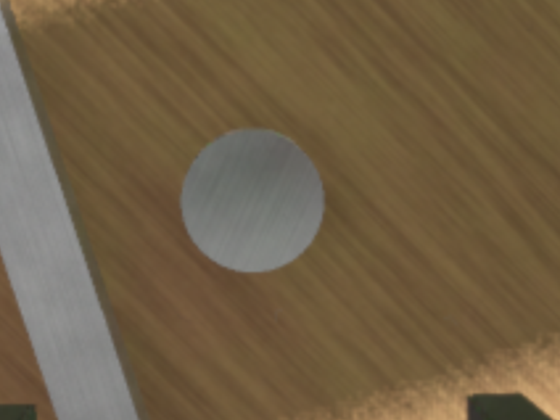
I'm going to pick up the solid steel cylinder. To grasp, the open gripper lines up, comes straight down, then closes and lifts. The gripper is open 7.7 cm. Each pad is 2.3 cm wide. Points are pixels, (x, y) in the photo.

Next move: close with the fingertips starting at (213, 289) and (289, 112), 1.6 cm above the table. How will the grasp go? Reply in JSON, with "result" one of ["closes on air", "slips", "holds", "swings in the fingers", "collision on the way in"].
{"result": "holds"}
